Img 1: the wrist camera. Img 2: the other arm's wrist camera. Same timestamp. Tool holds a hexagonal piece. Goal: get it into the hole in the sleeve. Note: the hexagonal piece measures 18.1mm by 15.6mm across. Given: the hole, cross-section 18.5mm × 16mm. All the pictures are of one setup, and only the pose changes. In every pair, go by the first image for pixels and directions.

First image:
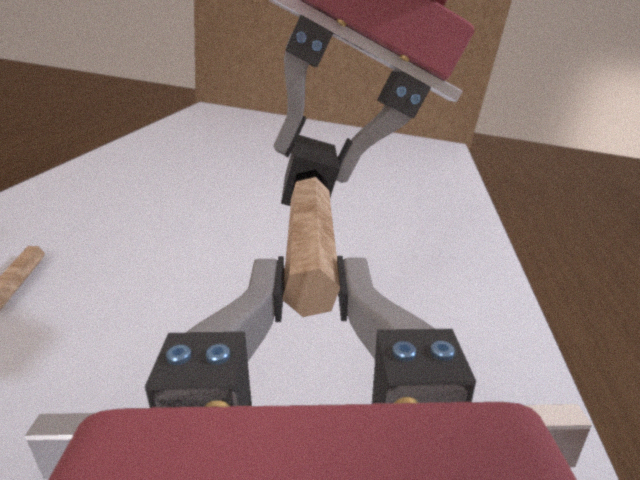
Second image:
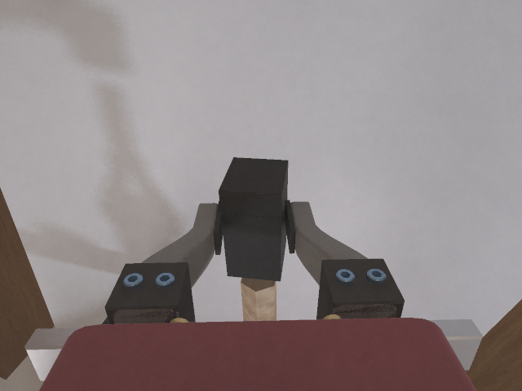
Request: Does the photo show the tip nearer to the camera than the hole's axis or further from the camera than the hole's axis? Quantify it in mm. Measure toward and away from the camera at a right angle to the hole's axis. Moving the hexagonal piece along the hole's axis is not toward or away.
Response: 0.2 mm nearer
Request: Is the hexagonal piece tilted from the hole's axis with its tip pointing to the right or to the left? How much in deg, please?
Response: 0°
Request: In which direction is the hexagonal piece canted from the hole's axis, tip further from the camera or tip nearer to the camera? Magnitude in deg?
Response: 0°
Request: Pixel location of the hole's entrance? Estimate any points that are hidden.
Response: (309, 186)
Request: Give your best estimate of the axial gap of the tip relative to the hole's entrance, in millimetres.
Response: 11.9

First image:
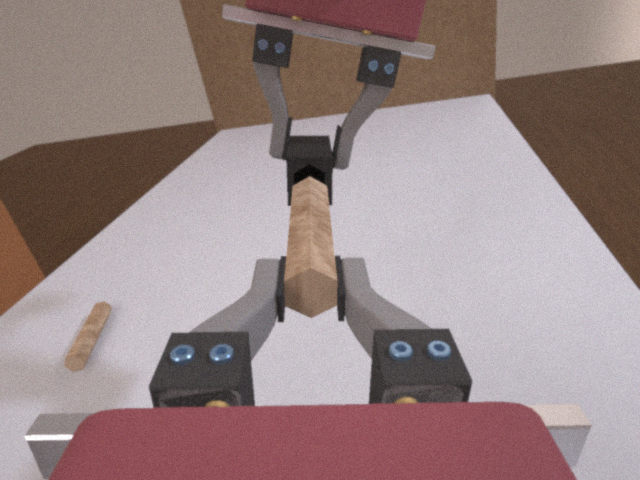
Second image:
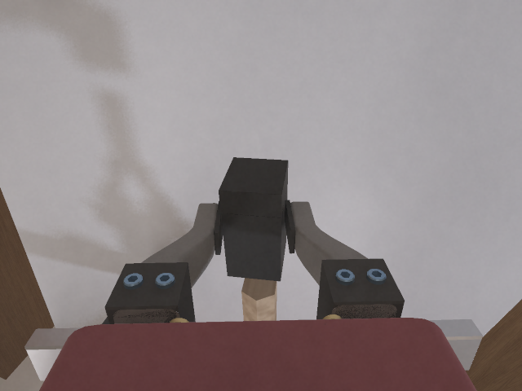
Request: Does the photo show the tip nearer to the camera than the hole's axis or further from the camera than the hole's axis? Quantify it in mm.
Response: 0.0 mm
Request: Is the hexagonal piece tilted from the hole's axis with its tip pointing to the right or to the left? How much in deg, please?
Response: 0°
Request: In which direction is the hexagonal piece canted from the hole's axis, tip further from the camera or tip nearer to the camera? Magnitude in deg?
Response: 0°
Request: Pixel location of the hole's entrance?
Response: (309, 182)
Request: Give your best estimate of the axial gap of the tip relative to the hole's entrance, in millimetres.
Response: 18.1
